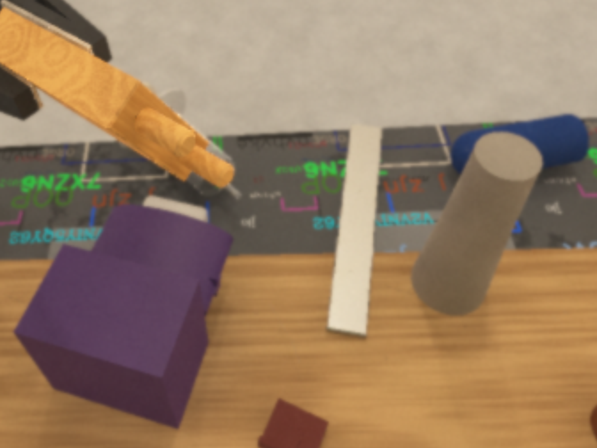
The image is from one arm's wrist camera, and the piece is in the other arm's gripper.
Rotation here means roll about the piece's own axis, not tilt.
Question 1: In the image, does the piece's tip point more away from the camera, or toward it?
Toward
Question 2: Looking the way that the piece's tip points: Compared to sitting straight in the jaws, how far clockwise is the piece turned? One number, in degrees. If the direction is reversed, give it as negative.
+27
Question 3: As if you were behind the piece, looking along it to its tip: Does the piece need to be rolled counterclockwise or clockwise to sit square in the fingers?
Counterclockwise
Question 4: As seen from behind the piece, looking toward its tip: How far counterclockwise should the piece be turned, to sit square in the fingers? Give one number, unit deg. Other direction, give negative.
+27
